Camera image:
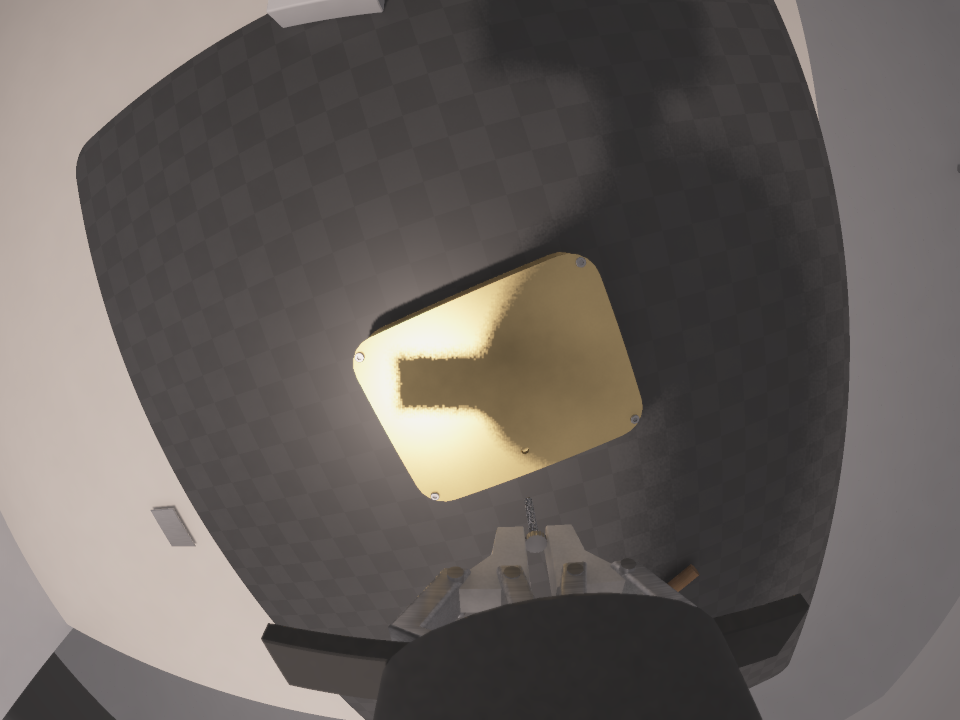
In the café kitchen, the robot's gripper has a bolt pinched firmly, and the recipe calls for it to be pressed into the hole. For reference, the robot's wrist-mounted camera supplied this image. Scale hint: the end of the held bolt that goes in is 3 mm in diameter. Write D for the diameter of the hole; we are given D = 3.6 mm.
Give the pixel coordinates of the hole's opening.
(524, 450)

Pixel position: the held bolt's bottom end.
(528, 500)

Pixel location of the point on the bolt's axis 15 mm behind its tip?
(532, 523)

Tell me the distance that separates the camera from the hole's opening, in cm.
18.5 cm

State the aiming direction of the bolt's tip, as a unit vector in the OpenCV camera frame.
[0.01, -0.21, 0.98]

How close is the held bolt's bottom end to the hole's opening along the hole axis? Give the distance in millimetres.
33.8 mm

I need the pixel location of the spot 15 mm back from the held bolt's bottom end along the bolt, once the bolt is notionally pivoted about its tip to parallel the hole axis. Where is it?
(532, 525)

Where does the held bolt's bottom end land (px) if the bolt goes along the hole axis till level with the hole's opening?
(521, 455)

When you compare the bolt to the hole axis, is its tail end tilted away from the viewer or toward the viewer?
Toward

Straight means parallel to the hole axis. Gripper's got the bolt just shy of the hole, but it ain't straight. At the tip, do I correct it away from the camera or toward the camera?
Toward

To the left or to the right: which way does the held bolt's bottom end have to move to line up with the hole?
Right

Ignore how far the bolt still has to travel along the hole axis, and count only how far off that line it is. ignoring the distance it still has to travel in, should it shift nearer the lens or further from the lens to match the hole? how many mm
nearer the lens, 2.2 mm
